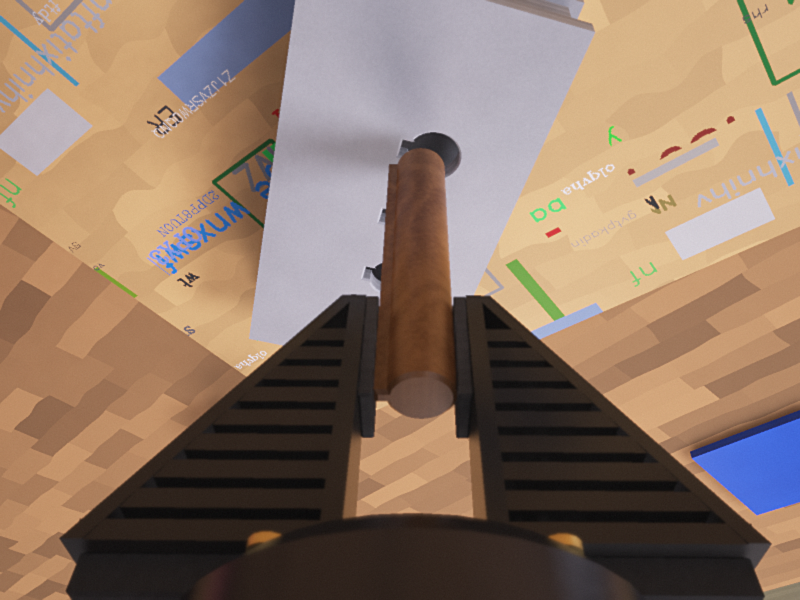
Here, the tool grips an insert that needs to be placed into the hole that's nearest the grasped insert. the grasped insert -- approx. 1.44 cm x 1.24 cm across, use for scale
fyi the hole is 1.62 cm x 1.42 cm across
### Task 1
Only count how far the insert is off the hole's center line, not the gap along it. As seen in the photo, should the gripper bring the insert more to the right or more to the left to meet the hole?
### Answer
It should bring it more to the right.

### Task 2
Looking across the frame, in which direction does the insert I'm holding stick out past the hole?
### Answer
To the left.

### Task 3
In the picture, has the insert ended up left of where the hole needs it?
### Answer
Yes

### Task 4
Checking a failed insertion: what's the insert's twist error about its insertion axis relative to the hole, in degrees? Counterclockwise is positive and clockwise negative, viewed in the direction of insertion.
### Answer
15°

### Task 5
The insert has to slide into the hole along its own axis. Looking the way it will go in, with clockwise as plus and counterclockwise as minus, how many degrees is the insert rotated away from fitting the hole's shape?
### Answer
-15°

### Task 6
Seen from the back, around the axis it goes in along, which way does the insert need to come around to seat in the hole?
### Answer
Clockwise

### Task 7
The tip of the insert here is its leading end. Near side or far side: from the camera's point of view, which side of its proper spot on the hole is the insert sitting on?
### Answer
Near side

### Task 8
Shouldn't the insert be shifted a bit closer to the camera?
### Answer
No

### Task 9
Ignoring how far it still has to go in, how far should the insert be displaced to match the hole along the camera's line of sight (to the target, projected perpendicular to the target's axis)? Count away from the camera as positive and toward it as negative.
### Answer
+1 mm

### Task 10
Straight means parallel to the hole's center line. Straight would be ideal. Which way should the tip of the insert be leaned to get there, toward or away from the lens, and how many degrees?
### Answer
Toward the lens, 4°

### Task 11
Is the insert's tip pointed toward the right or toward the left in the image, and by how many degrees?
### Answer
Toward the left, 2°

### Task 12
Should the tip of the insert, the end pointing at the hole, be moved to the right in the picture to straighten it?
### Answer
Yes
